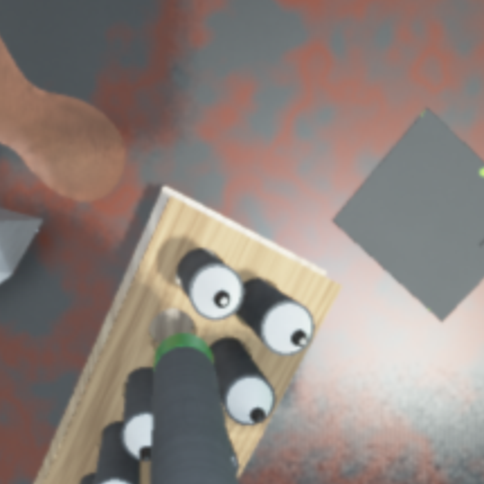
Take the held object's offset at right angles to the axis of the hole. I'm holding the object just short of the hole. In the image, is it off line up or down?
up
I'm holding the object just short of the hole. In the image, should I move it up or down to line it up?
down
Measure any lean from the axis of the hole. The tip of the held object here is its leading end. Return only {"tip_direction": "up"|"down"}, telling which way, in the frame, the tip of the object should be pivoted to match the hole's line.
{"tip_direction": "down"}
